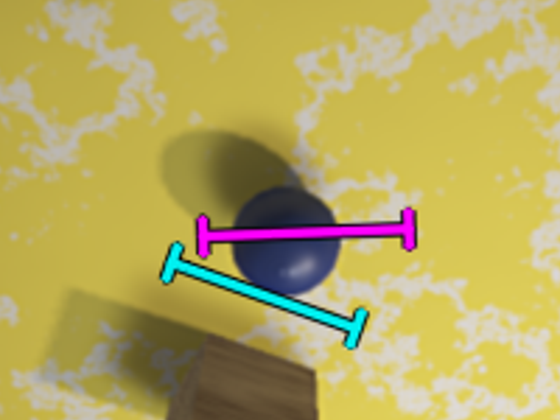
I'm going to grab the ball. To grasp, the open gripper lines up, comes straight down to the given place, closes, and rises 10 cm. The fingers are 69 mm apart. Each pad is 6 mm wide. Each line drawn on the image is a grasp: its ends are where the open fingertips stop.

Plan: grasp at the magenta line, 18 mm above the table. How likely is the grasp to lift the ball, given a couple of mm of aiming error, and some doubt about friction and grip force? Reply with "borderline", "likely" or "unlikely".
likely
